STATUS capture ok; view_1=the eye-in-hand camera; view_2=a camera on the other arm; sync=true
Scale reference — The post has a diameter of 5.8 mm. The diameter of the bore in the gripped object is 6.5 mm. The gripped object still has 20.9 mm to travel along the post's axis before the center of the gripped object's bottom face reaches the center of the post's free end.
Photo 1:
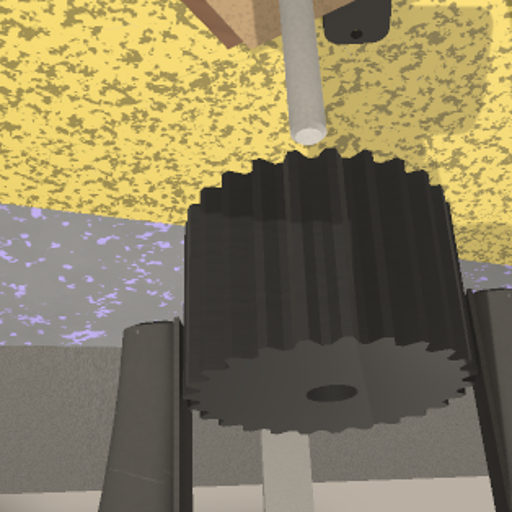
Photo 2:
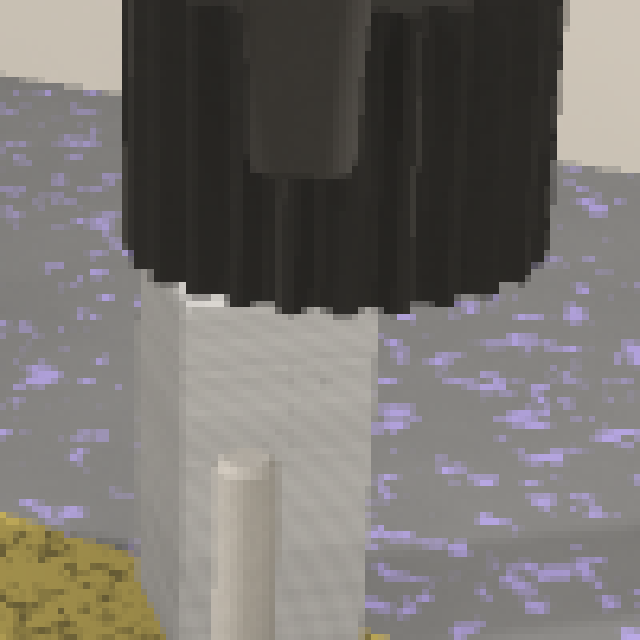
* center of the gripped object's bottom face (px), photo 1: (318, 226)
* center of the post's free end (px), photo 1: (308, 136)
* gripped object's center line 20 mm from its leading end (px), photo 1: (329, 364)
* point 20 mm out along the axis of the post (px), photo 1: (319, 246)
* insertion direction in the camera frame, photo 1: [-0.10, -0.89, 0.45]
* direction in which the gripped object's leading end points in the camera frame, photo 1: [-0.08, -0.89, 0.44]
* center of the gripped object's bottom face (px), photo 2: (334, 243)
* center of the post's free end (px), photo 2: (247, 458)
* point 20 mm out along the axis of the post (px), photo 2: (252, 246)
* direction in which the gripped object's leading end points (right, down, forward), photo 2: [0.03, 0.89, 0.46]
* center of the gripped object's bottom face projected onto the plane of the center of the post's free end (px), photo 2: (325, 465)
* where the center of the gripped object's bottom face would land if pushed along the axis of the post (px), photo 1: (307, 107)
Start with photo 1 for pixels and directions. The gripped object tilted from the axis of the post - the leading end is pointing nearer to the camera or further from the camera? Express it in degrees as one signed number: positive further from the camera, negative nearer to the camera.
0
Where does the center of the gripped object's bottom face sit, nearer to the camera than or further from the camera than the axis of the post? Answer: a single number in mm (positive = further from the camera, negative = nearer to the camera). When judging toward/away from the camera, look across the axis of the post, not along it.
-7.0
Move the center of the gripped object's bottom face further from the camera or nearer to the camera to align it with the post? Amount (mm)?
further, 7.0 mm
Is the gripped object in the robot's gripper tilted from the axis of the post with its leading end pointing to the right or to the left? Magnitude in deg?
right, 1°
